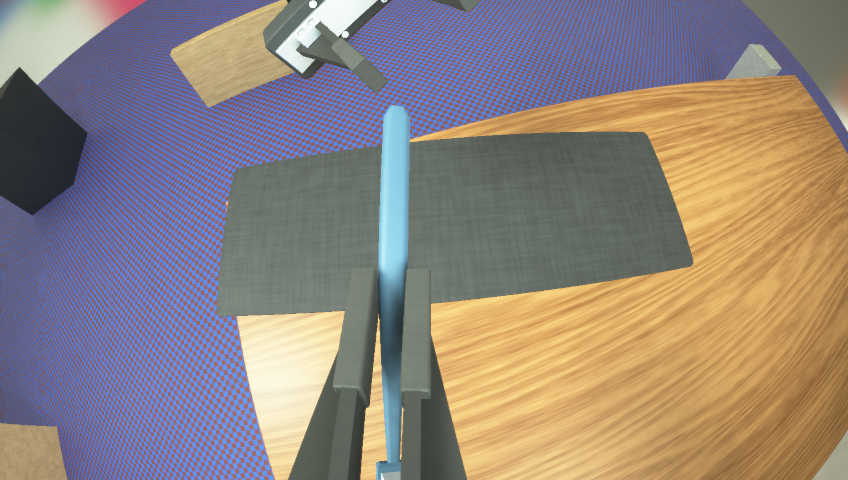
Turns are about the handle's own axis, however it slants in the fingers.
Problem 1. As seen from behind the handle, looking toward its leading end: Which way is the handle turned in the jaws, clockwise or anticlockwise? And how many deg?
clockwise, 18 degrees

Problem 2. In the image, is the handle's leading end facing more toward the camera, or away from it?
away
